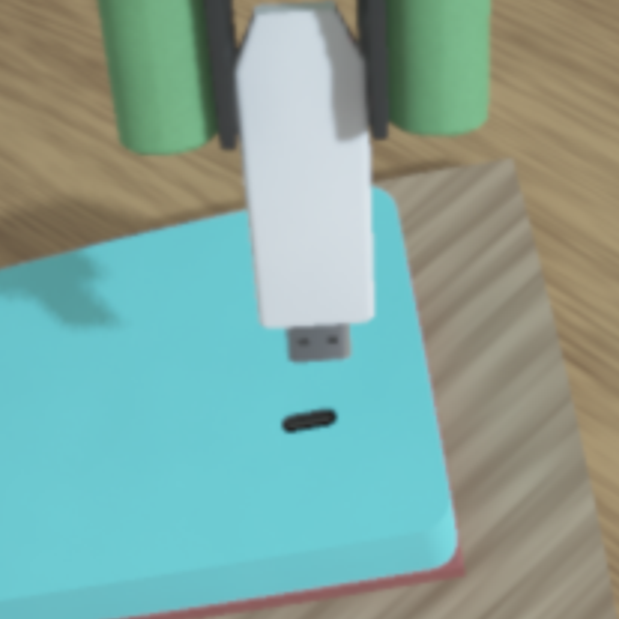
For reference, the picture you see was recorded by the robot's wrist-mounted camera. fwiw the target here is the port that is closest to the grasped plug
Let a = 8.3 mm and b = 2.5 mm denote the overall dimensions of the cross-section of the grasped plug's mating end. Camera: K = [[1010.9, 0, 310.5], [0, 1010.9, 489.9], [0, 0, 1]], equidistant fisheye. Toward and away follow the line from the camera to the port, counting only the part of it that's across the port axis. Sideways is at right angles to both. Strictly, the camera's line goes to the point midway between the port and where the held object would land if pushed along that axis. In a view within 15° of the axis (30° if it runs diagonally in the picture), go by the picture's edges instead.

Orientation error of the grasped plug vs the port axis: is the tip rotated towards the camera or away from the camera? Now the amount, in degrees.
towards, 28.8°
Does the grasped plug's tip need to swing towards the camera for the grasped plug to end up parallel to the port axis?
no
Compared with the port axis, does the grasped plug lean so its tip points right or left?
left
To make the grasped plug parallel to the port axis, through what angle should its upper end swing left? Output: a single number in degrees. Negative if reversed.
17.3
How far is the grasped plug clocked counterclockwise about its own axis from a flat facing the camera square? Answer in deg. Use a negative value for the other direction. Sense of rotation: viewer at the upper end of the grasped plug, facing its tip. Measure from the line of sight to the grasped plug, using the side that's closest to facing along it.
0.0
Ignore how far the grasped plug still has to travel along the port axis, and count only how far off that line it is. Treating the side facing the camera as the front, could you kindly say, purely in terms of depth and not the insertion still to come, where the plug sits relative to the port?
In front of it
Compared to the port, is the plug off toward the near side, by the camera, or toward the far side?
Toward the near side, 3.7 mm.
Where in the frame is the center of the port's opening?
(309, 420)
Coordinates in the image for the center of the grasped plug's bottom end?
(319, 357)
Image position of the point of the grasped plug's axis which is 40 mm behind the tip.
(298, 56)
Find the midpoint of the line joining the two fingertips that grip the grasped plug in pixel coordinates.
(302, 116)
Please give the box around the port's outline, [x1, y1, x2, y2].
[280, 407, 337, 433]
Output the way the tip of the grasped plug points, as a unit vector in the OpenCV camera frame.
[0.06, 0.74, 0.67]
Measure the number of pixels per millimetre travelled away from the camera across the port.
6.0
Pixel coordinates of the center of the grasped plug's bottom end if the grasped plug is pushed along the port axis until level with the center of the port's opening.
(348, 426)
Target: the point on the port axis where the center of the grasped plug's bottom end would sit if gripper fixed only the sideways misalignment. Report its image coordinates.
(271, 351)
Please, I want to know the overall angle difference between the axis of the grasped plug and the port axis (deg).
33.2°
